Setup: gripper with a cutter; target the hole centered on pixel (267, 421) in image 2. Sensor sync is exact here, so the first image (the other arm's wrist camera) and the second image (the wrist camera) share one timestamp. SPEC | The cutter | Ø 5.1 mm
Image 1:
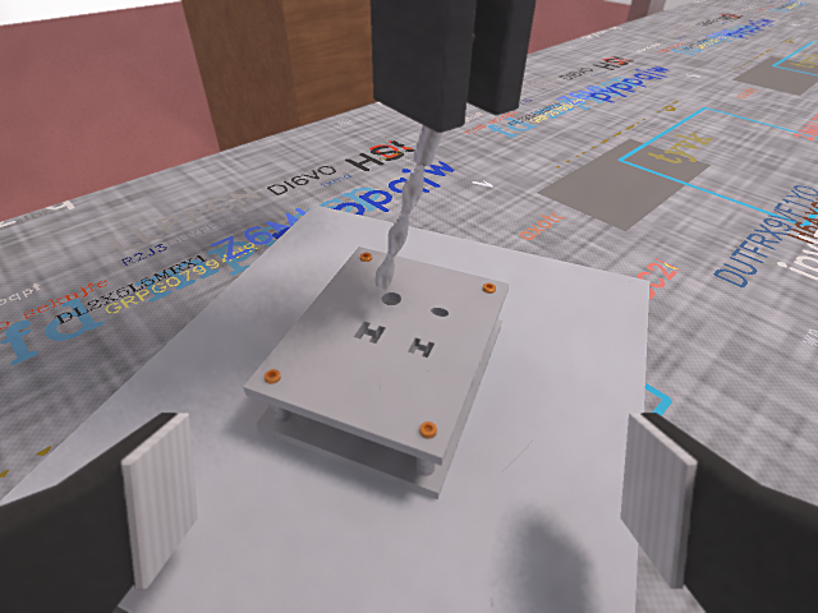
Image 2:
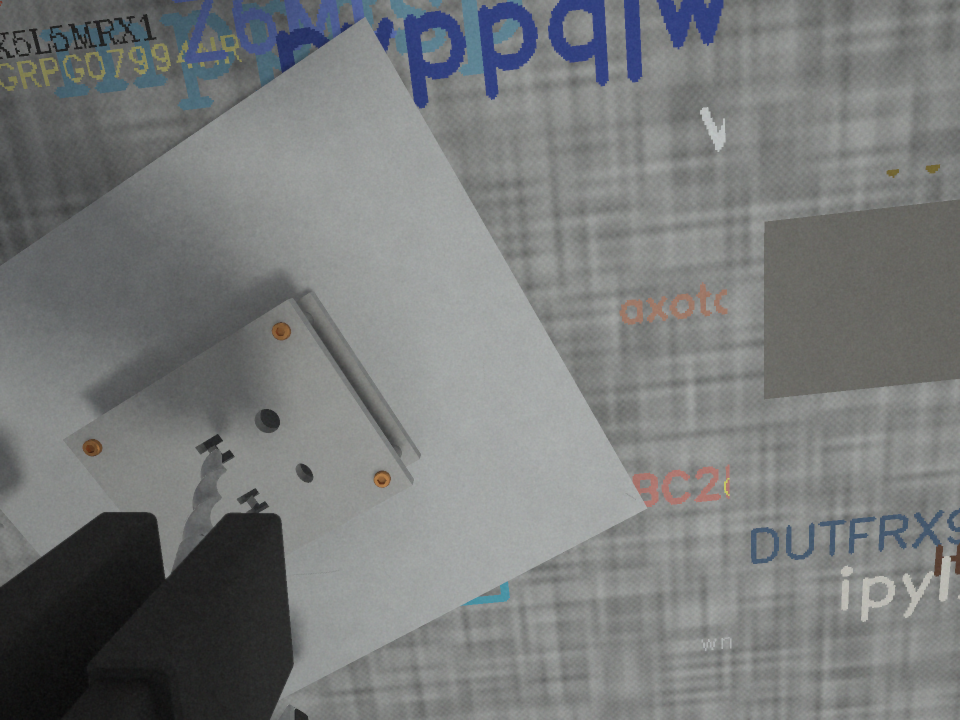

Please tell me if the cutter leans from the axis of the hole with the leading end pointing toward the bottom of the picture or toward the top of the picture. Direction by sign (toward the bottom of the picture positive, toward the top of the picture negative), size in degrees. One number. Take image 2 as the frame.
-1.6

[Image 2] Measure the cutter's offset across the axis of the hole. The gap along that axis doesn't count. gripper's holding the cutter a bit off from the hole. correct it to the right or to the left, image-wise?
to the right

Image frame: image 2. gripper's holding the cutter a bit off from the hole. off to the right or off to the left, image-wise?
to the left

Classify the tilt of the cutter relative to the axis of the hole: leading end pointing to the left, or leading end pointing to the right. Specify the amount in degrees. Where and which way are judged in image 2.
Left, 20.6°

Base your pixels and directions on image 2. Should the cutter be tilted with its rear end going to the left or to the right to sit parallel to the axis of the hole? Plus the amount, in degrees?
Left, 20.6°

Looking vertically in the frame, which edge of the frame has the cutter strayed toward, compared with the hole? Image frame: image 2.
The bottom edge
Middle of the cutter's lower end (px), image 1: (380, 286)
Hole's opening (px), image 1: (391, 298)
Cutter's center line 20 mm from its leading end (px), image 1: (401, 223)
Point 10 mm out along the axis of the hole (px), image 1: (391, 274)
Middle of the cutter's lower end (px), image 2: (216, 459)
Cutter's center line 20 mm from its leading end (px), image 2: (207, 500)
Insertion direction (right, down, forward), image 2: [0.00, -0.22, 0.98]
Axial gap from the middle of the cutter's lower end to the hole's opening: 12.1 mm
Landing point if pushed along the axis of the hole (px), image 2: (239, 440)
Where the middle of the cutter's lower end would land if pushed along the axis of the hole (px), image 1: (381, 317)
